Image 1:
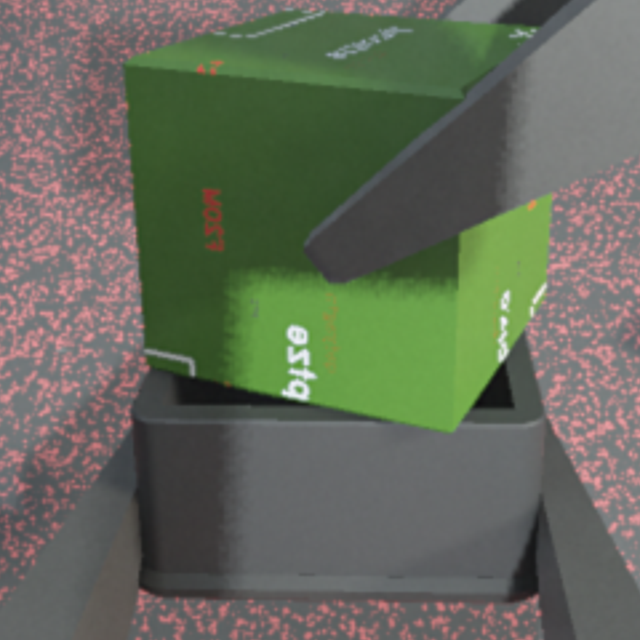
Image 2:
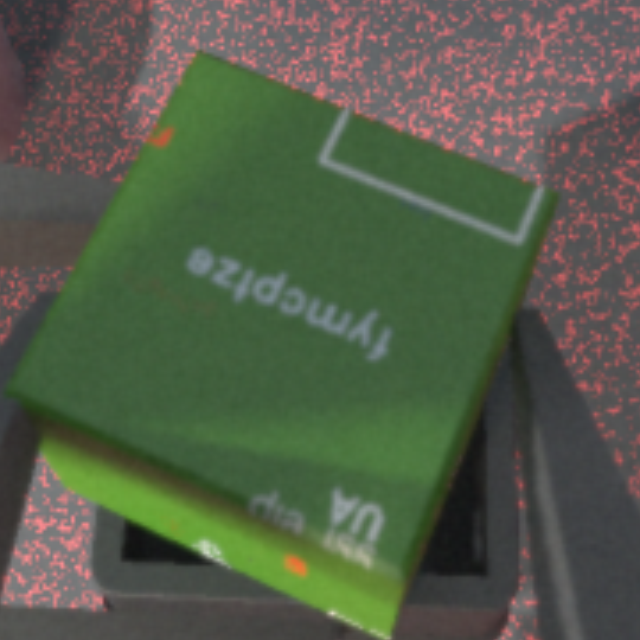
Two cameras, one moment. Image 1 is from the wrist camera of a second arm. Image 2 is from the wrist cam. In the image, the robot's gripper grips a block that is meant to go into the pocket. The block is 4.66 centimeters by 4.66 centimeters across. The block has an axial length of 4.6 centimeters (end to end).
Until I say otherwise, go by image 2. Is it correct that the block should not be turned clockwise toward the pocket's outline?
Yes
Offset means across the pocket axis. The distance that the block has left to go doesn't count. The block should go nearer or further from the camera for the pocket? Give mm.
Further, 2.0 mm.
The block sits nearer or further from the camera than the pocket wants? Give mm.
Nearer, 2.0 mm.
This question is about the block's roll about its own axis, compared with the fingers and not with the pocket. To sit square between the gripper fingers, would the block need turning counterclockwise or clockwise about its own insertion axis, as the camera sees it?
Counterclockwise
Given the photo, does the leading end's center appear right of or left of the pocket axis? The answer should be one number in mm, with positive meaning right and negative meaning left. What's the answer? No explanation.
-2.0
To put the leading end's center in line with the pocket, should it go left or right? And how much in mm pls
Right, 2.0 mm
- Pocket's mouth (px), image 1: (345, 330)
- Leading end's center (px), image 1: (359, 334)
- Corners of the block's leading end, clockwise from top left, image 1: (155, 369), (295, 263), (537, 304), (448, 433)
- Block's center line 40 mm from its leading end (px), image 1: (359, 80)
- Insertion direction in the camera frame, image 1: [-0.01, 0.94, 0.35]
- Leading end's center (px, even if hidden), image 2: (298, 403)
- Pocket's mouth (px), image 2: (311, 388)
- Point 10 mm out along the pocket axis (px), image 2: (311, 366)
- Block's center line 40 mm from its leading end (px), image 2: (292, 305)
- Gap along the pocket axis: 0.2 mm
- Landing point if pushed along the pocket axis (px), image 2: (298, 403)
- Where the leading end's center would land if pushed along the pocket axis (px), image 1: (359, 335)
